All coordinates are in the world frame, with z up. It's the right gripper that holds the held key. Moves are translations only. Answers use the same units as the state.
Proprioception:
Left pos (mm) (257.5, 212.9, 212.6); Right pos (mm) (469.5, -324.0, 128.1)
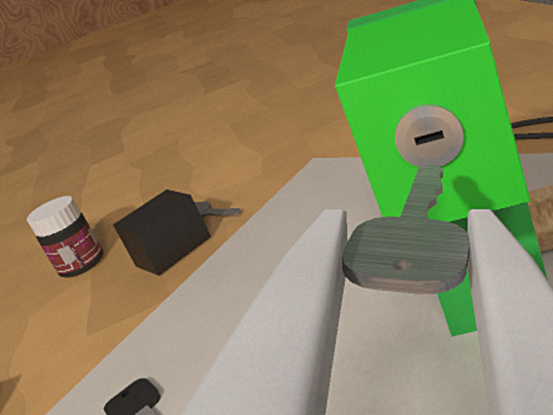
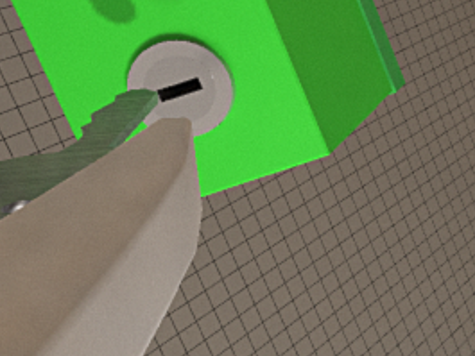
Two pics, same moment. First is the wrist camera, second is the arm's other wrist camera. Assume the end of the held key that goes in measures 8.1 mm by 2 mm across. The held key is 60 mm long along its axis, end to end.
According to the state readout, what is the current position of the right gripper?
(469.5, -324.0, 128.1)
